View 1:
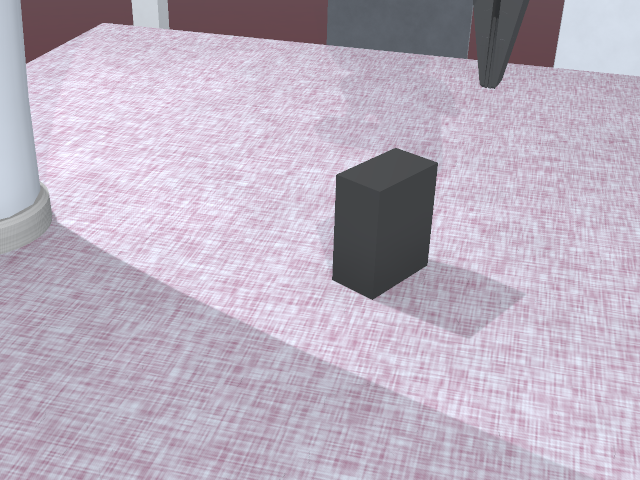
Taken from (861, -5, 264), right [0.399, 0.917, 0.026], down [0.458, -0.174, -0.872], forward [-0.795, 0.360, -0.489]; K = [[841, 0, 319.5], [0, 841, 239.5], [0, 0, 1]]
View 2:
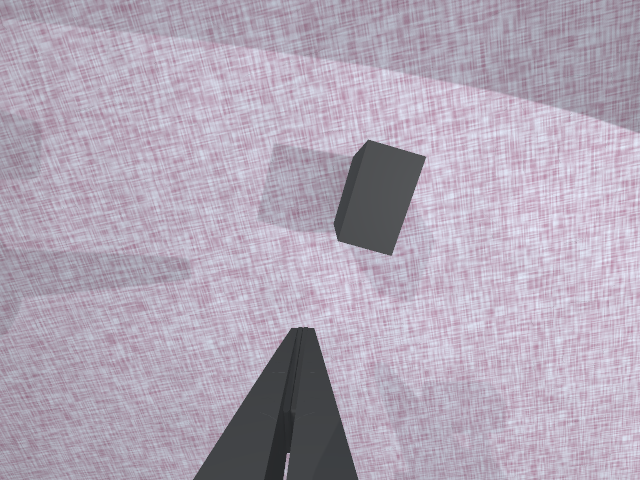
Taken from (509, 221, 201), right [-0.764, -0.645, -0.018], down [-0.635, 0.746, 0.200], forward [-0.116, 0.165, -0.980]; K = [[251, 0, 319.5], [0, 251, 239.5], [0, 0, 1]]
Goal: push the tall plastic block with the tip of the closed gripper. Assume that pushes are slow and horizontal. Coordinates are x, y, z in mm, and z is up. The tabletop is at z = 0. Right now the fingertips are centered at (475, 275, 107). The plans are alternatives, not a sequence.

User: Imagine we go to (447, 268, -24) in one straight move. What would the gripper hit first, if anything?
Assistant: The table

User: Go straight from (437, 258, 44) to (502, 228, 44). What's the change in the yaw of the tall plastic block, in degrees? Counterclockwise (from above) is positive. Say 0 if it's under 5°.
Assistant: -39

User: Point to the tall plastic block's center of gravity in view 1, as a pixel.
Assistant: (384, 222)

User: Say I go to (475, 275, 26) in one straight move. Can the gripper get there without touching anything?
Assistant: Yes.

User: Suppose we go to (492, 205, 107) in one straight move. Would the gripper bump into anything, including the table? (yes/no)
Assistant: no
